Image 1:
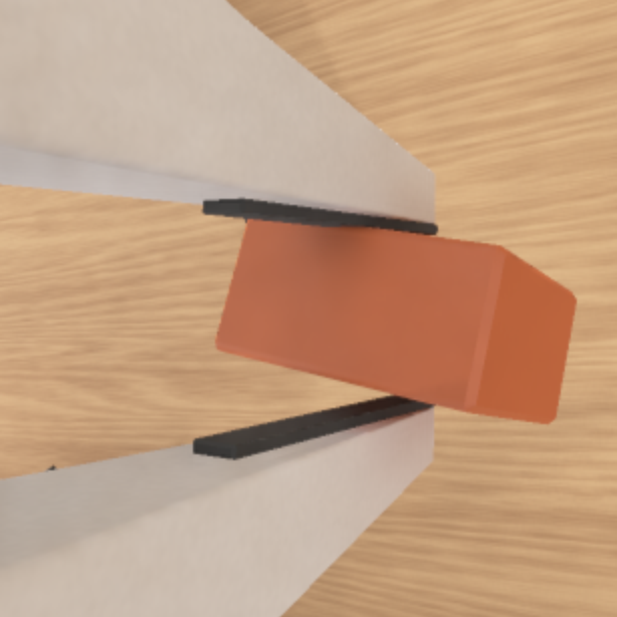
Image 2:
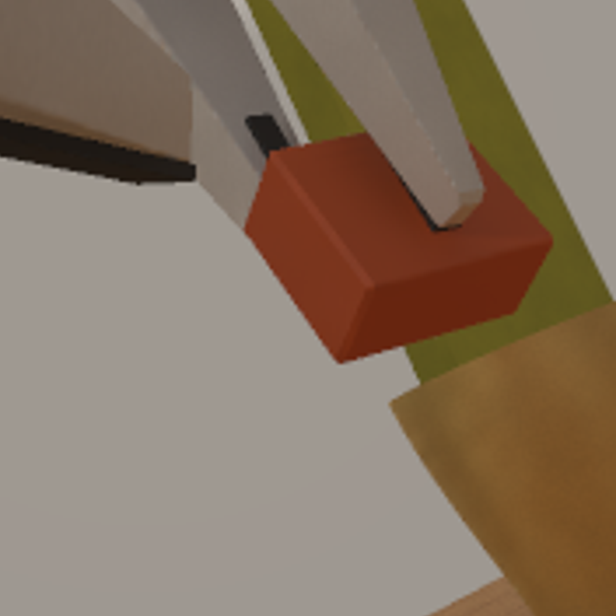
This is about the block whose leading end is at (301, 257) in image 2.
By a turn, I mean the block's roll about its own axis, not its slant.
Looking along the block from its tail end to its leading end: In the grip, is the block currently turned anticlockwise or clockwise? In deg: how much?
11 degrees clockwise
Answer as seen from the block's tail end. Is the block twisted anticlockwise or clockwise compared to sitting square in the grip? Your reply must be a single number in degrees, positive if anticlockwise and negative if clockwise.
-11
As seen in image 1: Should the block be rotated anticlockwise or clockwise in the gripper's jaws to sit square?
anticlockwise
